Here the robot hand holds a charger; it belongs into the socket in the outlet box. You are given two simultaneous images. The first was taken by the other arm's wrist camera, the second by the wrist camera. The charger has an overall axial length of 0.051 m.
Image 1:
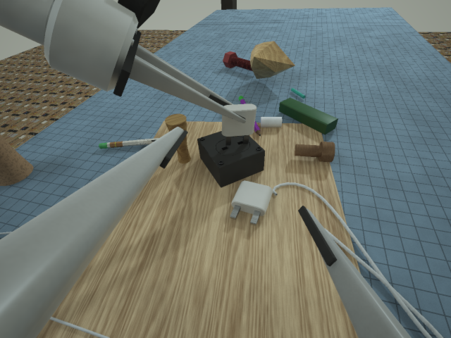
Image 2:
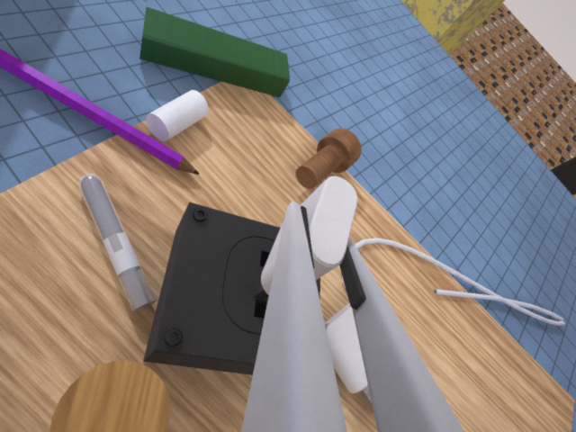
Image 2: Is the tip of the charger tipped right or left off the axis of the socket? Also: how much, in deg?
left, 3 deg

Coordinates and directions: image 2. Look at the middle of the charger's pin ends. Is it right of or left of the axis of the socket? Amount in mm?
right, 1.6 mm

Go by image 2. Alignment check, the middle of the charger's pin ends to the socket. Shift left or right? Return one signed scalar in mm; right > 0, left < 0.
-1.6

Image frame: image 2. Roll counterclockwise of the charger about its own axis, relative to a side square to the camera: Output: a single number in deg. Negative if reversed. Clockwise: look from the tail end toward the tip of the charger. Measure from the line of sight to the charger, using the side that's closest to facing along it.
25

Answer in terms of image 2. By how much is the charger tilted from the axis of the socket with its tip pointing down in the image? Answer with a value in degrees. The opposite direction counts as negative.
4

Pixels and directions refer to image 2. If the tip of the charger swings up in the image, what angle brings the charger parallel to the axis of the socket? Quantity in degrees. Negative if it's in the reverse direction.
4

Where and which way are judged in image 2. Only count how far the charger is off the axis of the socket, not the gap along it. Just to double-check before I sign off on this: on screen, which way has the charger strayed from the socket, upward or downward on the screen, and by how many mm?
Upward, 4.9 mm

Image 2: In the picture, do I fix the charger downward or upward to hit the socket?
Fix it downward in the picture.

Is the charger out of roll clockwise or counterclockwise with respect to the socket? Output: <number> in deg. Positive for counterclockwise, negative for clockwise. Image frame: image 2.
-17

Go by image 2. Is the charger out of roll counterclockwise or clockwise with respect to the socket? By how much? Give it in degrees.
clockwise, 17 deg

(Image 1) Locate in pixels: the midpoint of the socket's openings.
(232, 145)

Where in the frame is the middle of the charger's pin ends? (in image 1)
(236, 143)

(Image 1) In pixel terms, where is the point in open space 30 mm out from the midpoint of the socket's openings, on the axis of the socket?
(231, 124)

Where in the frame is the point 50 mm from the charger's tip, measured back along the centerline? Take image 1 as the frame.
(239, 107)

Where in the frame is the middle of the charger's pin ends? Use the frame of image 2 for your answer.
(268, 271)

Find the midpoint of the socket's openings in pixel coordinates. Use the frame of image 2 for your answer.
(263, 283)

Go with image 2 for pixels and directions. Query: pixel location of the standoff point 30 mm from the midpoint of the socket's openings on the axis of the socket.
(294, 260)

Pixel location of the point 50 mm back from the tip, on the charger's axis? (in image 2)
(334, 217)

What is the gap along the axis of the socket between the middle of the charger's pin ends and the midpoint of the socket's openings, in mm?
1.3 mm

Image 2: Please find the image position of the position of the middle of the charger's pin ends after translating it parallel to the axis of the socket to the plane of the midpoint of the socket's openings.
(267, 272)

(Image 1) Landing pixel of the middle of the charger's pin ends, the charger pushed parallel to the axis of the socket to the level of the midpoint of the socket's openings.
(236, 144)
